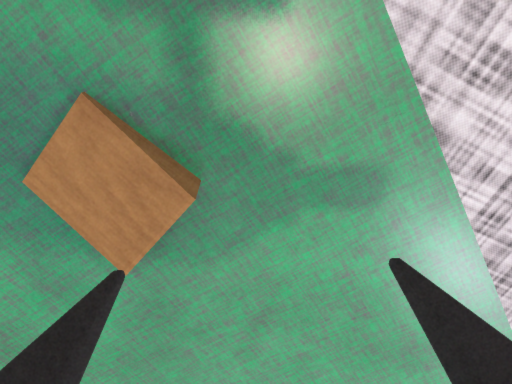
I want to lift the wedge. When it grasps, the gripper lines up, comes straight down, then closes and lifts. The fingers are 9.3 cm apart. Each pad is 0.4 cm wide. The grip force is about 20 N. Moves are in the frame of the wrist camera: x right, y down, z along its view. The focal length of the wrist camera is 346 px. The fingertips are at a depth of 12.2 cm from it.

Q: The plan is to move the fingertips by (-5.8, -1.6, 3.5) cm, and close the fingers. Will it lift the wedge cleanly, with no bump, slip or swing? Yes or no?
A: No

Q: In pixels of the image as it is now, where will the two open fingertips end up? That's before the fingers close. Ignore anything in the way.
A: (26, 219) and (231, 210)

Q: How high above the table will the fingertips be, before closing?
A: 1.9 cm
